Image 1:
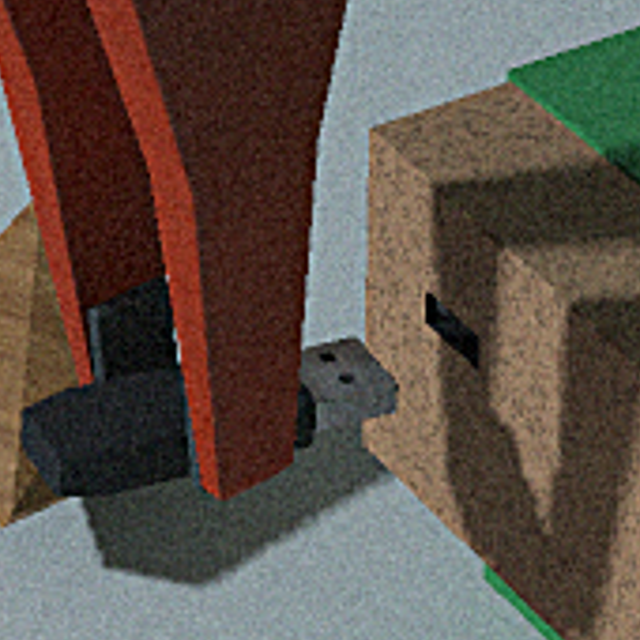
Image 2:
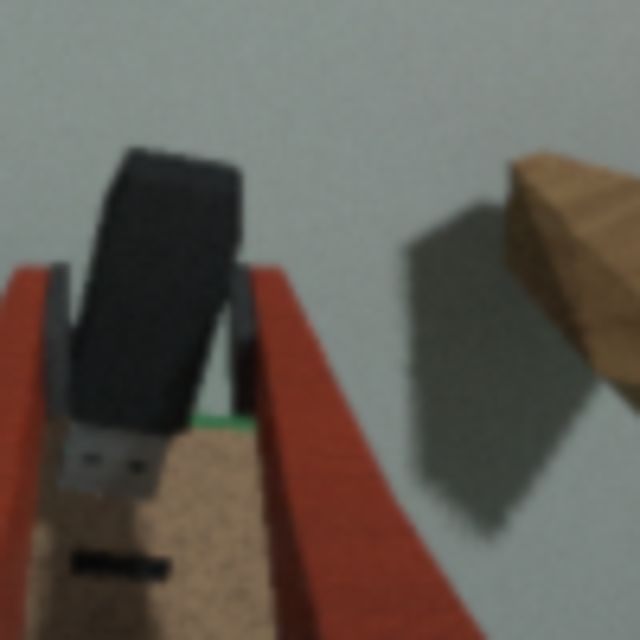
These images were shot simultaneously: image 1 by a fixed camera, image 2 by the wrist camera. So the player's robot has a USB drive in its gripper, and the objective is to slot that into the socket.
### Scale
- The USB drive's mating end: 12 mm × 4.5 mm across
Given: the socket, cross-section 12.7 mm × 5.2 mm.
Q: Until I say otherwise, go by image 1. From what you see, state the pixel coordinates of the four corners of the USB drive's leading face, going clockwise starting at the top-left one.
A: (356, 334), (399, 383), (397, 413), (354, 364)

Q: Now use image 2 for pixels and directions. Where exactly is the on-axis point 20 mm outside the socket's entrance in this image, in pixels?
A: (135, 443)

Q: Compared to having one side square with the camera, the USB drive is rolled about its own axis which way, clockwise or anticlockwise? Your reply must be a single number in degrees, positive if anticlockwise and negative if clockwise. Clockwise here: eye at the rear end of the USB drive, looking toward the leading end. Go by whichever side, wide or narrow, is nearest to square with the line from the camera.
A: +7

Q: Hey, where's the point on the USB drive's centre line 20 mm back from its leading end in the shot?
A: (137, 358)

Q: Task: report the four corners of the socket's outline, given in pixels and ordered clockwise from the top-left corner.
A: (71, 547), (171, 557), (170, 584), (68, 574)

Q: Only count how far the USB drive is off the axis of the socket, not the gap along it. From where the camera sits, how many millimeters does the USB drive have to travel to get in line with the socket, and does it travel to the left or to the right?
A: 2.9 mm, to the right

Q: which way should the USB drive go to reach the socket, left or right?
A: right

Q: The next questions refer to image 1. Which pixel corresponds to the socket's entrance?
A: (452, 330)

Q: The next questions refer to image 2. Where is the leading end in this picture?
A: (106, 484)

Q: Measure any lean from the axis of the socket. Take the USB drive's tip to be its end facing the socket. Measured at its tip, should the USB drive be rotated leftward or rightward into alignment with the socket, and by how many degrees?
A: Rightward, 6°

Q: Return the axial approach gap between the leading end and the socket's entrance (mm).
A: 13.2 mm

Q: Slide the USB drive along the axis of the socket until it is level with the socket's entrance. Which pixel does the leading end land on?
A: (97, 564)

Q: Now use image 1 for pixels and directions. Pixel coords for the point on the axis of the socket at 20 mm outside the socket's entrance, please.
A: (318, 378)

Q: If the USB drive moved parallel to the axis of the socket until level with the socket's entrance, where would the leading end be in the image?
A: (465, 341)

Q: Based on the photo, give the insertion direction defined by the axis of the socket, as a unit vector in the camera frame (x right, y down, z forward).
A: [0.86, -0.33, 0.39]

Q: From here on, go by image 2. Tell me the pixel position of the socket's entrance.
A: (120, 566)

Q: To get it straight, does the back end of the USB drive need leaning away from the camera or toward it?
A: Away from the camera

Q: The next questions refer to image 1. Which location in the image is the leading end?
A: (376, 373)

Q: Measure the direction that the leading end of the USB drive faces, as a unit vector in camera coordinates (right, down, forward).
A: [0.91, -0.23, 0.35]
